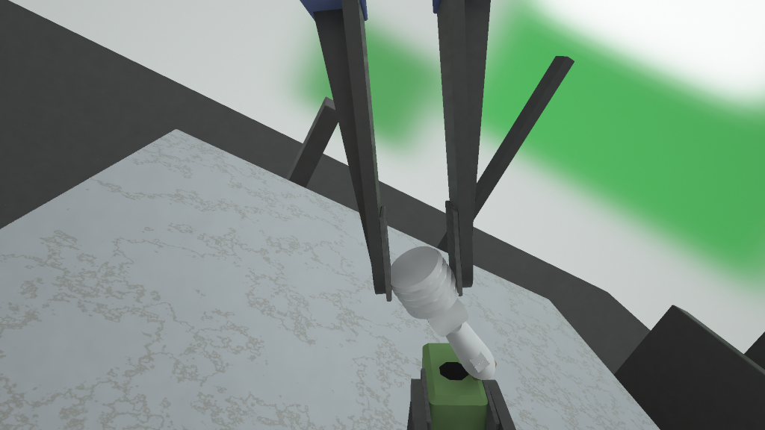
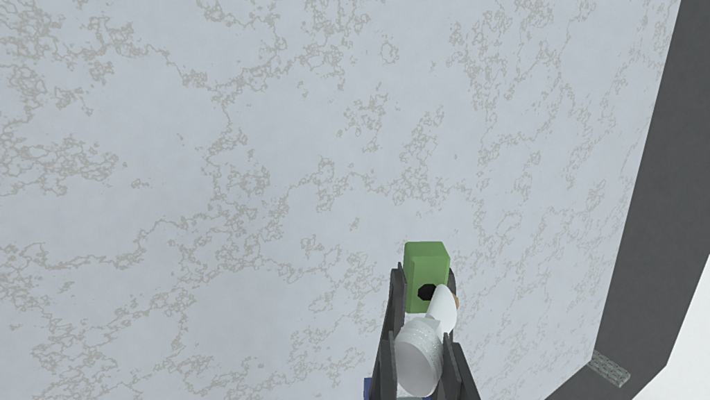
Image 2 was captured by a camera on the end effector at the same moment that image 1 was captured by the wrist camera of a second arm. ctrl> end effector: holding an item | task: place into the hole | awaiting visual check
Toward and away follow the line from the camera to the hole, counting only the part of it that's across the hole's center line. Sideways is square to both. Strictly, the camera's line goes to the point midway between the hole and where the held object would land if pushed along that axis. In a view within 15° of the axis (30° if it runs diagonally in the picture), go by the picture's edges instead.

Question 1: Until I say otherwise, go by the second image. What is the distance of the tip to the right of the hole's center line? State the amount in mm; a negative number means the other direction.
8.3
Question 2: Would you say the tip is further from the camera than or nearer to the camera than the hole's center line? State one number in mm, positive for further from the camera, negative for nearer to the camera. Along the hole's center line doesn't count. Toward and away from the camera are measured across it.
6.5
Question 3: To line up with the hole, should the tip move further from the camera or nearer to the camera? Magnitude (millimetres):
Nearer, 6.5 mm
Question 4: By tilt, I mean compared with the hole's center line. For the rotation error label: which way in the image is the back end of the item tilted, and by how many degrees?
Left, 31°
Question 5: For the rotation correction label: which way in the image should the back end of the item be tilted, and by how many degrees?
Right, 31°
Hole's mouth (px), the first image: (453, 370)
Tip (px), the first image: (483, 369)
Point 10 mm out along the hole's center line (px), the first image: (455, 347)
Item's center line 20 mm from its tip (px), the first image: (455, 328)
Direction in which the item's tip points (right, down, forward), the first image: [0.55, 0.80, 0.26]
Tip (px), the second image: (449, 300)
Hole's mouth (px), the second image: (428, 292)
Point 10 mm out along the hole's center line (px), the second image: (432, 305)
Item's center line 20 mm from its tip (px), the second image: (435, 325)
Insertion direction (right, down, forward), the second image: [-0.06, -0.42, 0.91]
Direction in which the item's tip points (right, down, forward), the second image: [0.49, -0.38, 0.78]
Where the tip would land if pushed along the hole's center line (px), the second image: (447, 296)
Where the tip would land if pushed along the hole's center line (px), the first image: (483, 376)
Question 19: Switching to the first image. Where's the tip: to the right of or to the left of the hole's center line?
Right
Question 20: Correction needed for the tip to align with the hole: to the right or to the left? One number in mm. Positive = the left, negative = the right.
10.6
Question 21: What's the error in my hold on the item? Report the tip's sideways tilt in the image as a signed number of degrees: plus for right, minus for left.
32°
